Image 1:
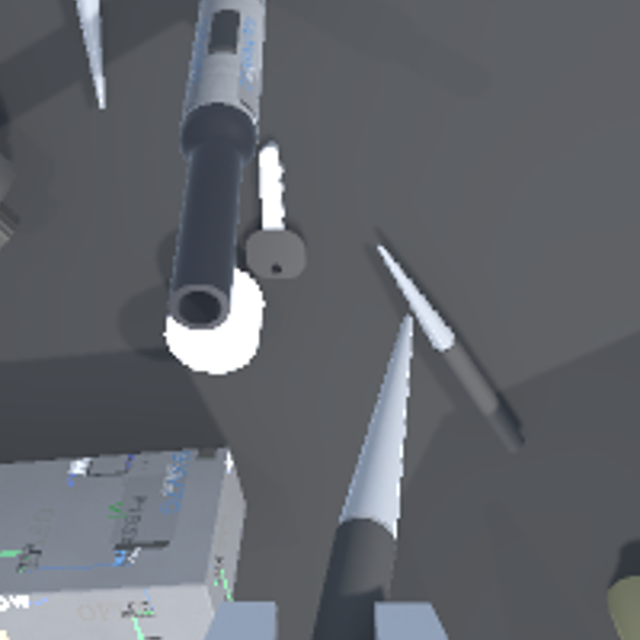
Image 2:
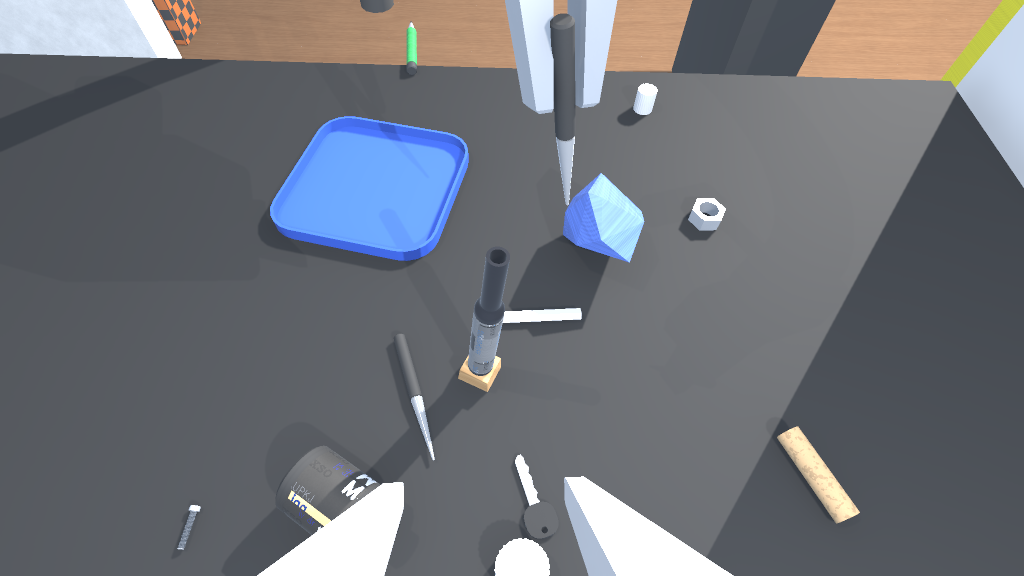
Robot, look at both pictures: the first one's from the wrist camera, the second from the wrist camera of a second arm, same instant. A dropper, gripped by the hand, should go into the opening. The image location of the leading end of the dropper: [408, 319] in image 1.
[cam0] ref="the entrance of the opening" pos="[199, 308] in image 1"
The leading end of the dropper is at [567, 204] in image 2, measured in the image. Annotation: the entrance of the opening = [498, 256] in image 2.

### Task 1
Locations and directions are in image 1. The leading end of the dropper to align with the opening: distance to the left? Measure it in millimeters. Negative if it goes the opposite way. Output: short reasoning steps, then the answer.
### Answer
Tip at [408, 319], opening at [199, 308]
Gap along the axis ≈ 15.9 mm
Pushed straight in, it lands at [401, 257]
Its miss has a component of 201.9 px to the right
Scale that way ≈ 5.31 px/mm
Offset = 201.9 / 5.31 = 38.0 mm
So: +38.0

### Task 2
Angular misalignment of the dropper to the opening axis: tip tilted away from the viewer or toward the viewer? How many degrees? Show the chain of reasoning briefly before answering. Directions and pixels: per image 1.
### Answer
If it were straight, the dropper would be seen about 44° from end-on
It's seen about 40° from end-on
Its rear end leans 44 - 40 = 4° toward the viewer, so its tip points away from the viewer
So: Away, 4 degrees

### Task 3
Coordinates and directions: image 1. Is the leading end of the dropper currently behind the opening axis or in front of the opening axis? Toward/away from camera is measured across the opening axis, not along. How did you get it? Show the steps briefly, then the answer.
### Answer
Image 1: tip at [408, 319], opening at [199, 308]
Image 2: tip at [567, 204], opening at [498, 256]
Let g be the gap along the axis, d the offset away from image 1's camera, and s the offset to the right in image 1
s ≈ 38.0 mm
In image 1 it looks -1.7 mm out along the axis: 0.69 g + 0.72 d - 0.09 s = -1.7
In image 2 it looks 31.3 mm out along the axis: 0.57 g - 0.76 d + 0.33 s = 31.3
Solving: g = 15.8 mm, d = -12.8 mm
So: In front

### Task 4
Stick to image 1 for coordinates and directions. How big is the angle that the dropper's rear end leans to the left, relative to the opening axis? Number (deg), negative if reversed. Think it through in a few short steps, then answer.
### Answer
Tip at [408, 319]
50 mm back along its center line: [361, 562]
If it were straight, that would be at [438, 586]
The difference has a component of 77.2 px to the left
At about 7.42 px/mm, that's 77.2 / 7.42 = 10.4 mm
Its rear end leans asin(10.4 / 50) = 12° that way, so its tip points to the right
So: +12
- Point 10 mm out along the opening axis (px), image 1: [195, 346]
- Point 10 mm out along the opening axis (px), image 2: [500, 244]
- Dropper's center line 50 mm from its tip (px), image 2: [565, 127]
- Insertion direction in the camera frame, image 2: [-0.11, 0.51, 0.85]
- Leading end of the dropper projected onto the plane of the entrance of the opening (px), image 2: [561, 223]

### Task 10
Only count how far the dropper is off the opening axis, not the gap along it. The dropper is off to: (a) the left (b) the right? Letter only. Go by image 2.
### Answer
b

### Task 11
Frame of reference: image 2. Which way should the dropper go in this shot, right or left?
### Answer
It should go left.

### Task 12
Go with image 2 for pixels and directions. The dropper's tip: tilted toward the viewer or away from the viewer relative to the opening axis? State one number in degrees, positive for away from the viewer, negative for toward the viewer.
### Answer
+3
